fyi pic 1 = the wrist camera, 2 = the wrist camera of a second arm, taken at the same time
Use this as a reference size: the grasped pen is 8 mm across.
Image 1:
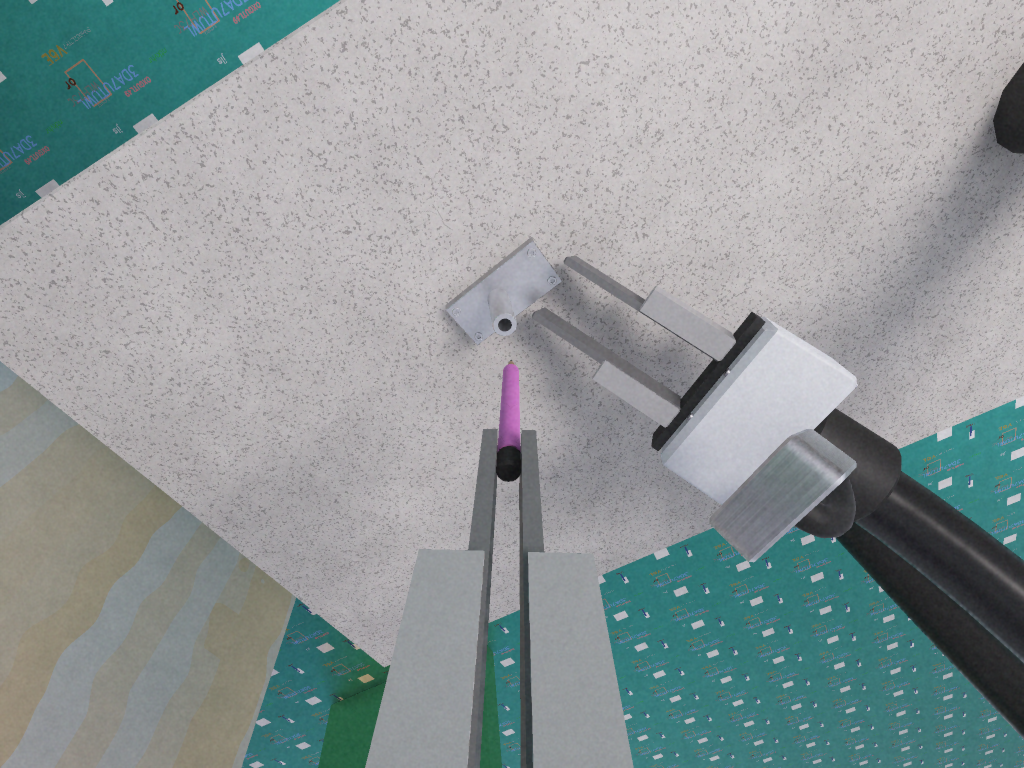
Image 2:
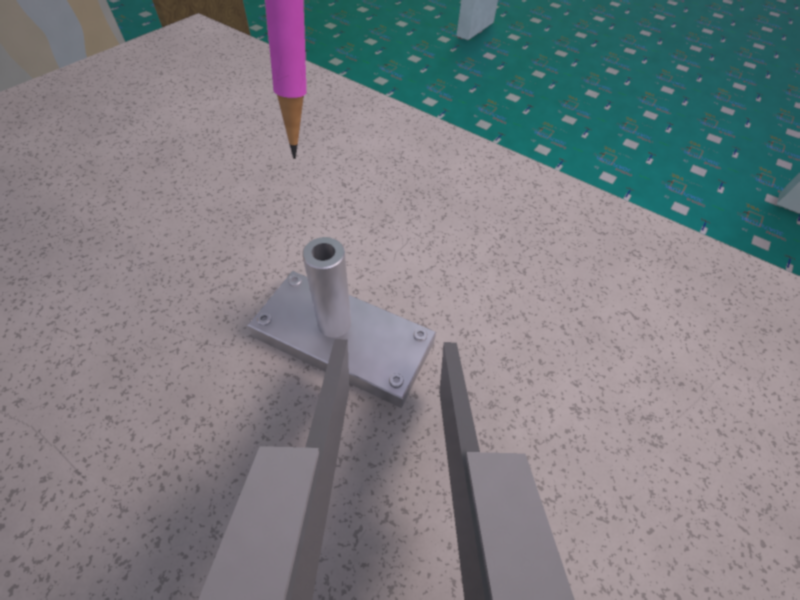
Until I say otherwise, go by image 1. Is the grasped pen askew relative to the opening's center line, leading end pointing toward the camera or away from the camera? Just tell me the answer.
Away

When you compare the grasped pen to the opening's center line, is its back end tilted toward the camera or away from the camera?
Toward

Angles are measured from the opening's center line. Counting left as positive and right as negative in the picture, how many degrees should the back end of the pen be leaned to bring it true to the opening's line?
-5°

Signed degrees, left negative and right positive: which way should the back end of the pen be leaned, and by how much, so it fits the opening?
+5°

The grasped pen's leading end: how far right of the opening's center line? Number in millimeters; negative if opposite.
-1.4

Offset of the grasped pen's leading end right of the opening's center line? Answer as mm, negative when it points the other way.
-1.4

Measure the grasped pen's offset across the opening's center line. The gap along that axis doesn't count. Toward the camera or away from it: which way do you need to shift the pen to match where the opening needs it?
Toward
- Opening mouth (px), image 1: x=504, y=325
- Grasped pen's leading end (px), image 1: x=511, y=360
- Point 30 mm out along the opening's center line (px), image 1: x=510, y=345
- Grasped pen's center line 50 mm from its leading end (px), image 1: x=510, y=396
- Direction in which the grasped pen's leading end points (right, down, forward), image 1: [0.01, -0.37, 0.93]
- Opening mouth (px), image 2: x=323, y=251
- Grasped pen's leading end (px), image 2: x=294, y=158
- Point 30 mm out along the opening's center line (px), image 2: x=313, y=183
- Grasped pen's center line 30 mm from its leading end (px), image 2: x=286, y=32
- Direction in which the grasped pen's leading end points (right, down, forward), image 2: [-0.11, 0.70, 0.71]
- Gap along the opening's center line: 39.7 mm
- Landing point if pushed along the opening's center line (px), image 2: x=312, y=254
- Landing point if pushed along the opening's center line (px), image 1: x=504, y=331
